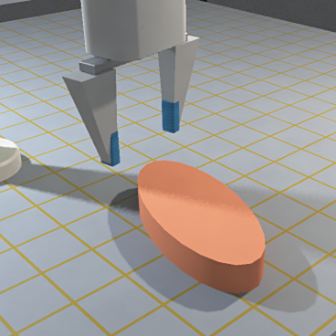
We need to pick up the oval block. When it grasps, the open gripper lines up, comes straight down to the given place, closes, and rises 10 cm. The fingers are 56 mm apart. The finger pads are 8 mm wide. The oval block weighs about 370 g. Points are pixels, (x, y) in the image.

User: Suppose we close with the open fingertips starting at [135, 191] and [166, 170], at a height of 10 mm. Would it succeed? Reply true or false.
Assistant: false
